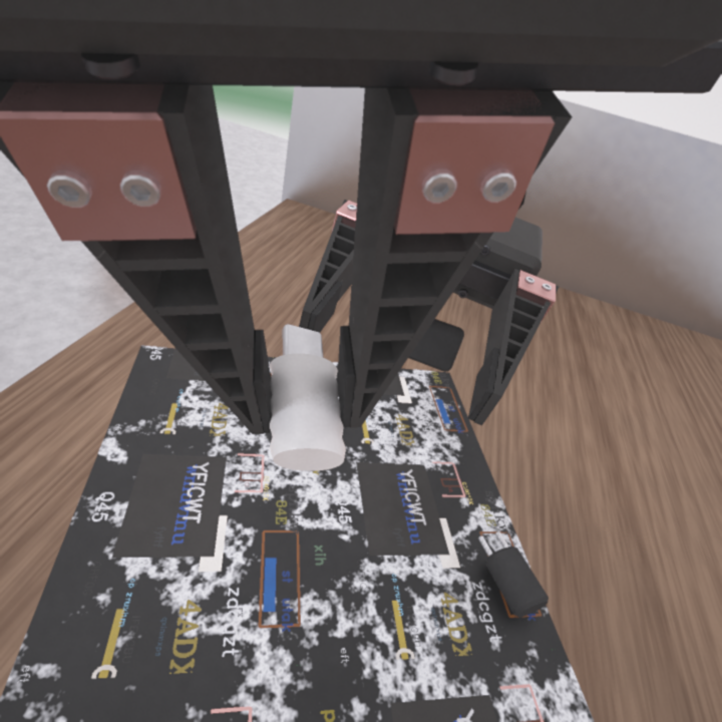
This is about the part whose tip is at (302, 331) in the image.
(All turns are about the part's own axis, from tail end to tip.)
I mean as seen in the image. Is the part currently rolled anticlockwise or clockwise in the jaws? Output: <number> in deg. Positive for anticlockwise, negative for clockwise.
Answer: -27
